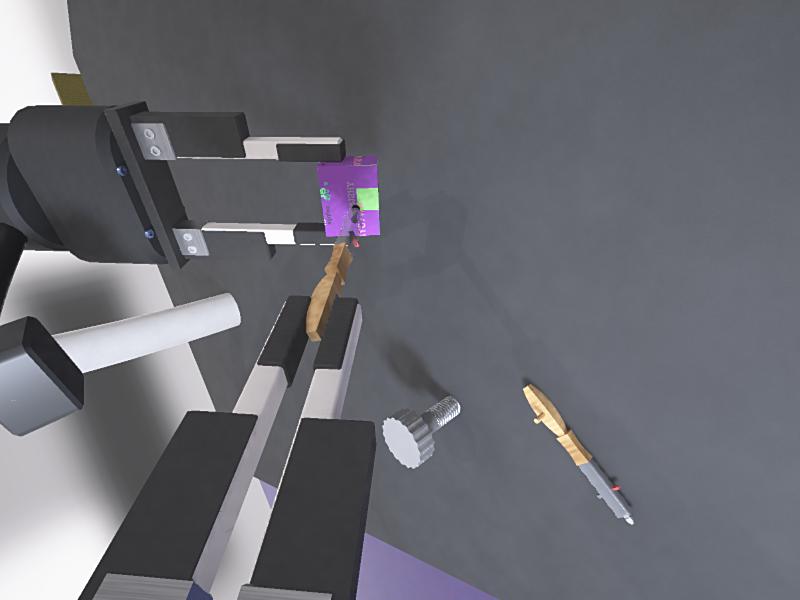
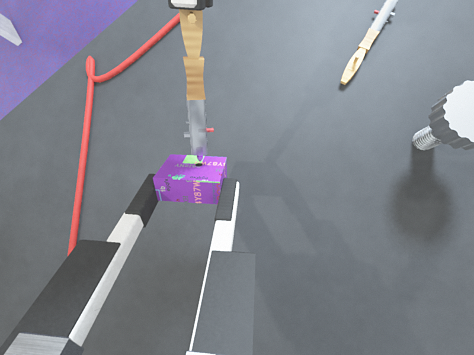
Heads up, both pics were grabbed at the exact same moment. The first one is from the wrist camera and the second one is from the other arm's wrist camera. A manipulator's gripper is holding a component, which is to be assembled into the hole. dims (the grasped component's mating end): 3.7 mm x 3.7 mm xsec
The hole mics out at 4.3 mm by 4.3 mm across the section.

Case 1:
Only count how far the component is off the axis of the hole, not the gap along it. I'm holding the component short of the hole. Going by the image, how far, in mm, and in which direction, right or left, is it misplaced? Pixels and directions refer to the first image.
1 mm, right
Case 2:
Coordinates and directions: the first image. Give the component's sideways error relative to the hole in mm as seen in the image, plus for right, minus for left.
+1 mm
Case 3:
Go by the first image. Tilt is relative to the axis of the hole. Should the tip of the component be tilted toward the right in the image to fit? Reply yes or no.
no
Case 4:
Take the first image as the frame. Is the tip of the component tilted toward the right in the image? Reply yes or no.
yes
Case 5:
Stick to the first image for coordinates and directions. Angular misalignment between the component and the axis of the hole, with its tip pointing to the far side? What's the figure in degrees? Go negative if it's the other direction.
-4.3
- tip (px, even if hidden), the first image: (357,211)
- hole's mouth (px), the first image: (355,208)
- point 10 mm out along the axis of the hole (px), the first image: (354,216)
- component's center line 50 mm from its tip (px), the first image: (338,267)
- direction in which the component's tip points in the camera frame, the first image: [0.08, -0.63, 0.77]
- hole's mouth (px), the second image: (198,164)
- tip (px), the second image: (200,160)
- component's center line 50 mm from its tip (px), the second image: (194,73)
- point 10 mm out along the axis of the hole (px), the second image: (197,149)
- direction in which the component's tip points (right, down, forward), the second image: [-0.05, 0.77, 0.64]
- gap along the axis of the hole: 2 mm
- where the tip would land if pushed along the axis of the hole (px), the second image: (200,164)
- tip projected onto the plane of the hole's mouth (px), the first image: (357,209)
